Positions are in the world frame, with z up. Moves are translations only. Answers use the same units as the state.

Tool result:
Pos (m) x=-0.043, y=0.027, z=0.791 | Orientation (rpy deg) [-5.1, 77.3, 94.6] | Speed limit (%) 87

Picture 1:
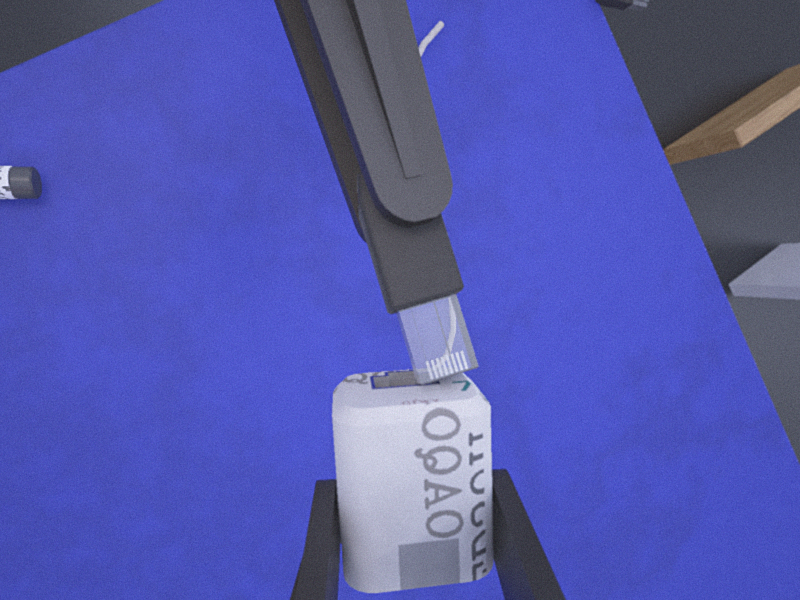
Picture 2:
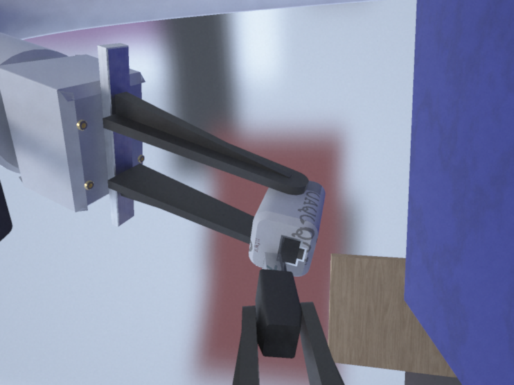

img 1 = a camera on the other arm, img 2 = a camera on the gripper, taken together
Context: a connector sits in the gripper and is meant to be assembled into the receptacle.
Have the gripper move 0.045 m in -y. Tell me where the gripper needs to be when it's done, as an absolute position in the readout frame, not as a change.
x=-0.043, y=-0.018, z=0.791
